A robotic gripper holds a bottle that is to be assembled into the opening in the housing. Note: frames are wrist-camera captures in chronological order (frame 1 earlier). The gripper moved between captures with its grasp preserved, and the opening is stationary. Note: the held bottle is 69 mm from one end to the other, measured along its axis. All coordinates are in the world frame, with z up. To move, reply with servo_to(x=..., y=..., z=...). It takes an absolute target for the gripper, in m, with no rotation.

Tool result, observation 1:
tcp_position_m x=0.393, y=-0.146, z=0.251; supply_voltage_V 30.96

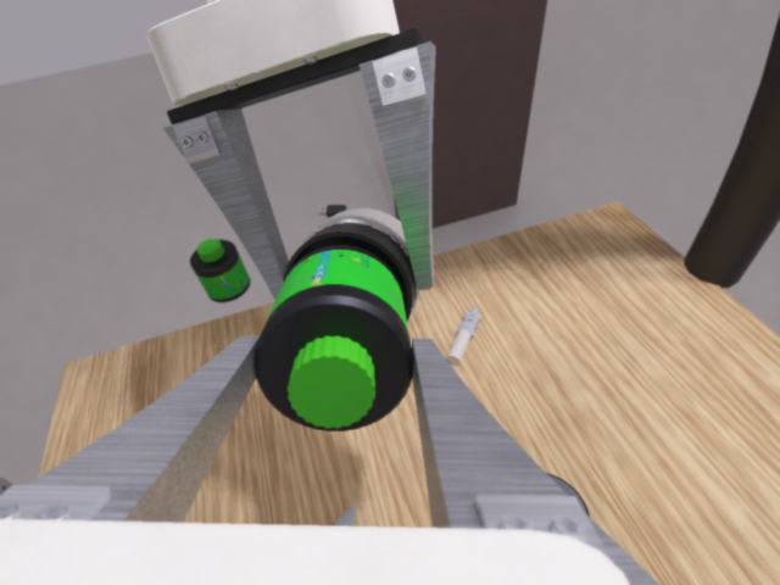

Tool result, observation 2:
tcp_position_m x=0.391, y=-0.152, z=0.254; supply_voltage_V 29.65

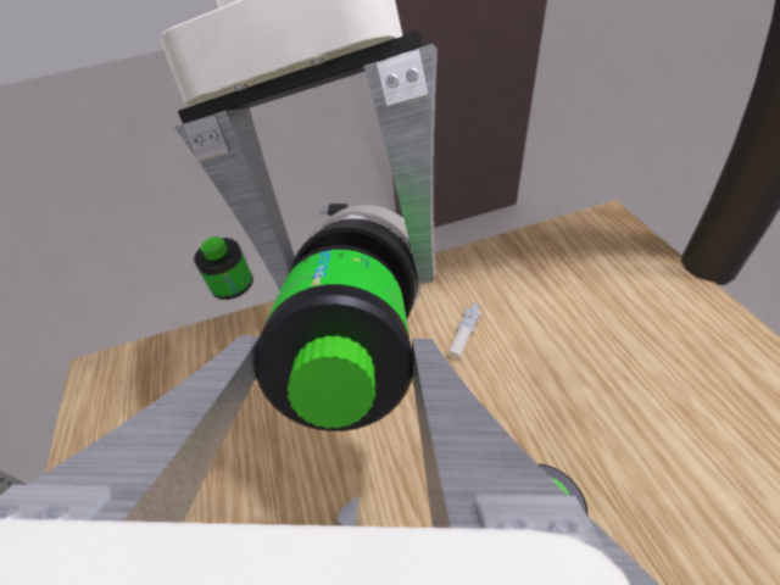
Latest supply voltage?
29.65 V
